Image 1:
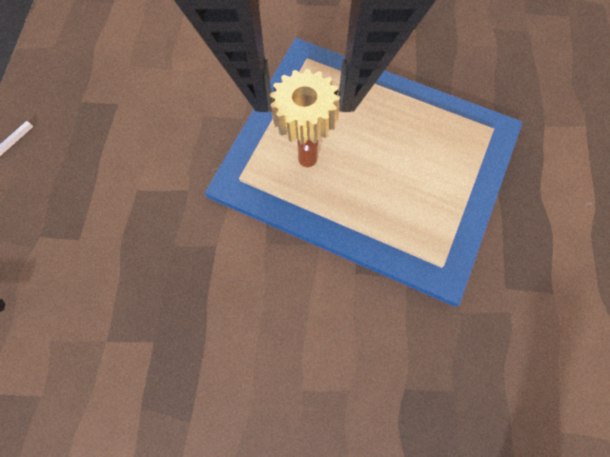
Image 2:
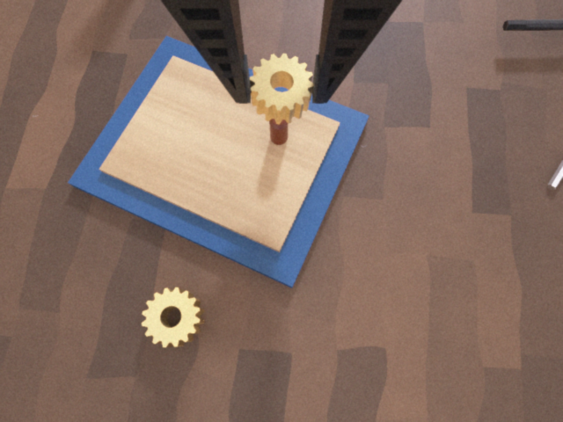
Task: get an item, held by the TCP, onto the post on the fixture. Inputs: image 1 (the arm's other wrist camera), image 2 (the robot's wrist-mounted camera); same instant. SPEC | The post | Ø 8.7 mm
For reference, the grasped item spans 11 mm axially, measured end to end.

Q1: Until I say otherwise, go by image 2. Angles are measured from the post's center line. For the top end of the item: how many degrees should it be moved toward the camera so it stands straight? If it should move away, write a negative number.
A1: -4°

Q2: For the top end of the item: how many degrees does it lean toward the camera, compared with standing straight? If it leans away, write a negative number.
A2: +4°

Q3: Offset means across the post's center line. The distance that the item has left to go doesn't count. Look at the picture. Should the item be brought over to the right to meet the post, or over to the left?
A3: left

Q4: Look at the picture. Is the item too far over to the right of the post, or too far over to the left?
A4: right
